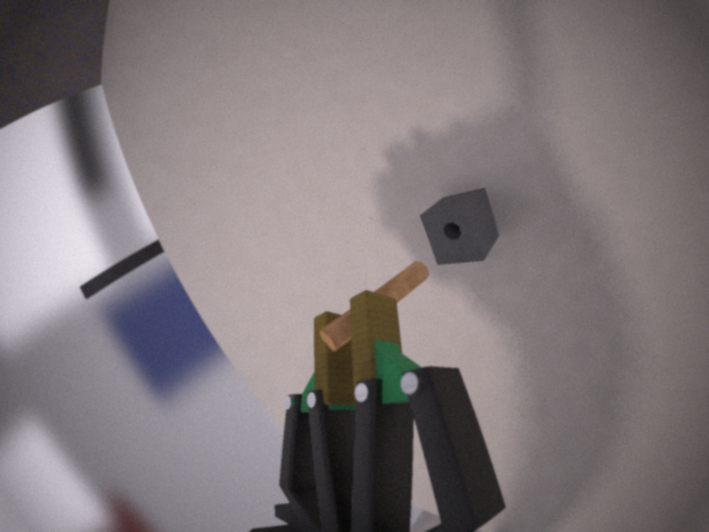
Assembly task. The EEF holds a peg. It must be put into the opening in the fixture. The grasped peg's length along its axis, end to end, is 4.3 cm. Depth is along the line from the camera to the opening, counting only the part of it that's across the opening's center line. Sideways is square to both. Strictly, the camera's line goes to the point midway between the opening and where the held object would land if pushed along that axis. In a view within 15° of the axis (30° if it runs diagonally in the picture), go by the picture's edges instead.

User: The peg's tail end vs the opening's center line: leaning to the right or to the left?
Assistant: left
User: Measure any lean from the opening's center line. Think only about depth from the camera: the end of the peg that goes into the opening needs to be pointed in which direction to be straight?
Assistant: Away from the camera
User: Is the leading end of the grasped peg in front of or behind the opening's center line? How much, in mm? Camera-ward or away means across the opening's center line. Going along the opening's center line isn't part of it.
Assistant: 2.2 mm behind
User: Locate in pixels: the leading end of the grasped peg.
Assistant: (421, 269)
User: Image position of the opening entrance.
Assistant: (452, 231)
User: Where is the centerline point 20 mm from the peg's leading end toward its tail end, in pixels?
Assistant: (382, 300)
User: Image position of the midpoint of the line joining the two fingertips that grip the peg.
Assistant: (352, 308)
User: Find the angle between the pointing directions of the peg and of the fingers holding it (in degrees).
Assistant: 52
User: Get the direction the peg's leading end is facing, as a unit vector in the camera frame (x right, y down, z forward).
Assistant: [0.75, -0.48, 0.46]
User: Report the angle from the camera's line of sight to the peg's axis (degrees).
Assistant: 53
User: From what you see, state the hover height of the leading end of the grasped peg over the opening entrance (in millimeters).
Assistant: 28.5
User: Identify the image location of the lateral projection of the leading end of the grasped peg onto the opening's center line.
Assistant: (421, 263)
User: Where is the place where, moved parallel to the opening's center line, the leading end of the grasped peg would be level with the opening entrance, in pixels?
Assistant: (451, 237)
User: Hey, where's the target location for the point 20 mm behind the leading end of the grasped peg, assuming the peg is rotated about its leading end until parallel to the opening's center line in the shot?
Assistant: (391, 301)
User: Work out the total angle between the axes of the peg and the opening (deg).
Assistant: 12
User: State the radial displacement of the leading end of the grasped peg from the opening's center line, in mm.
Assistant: 2.7
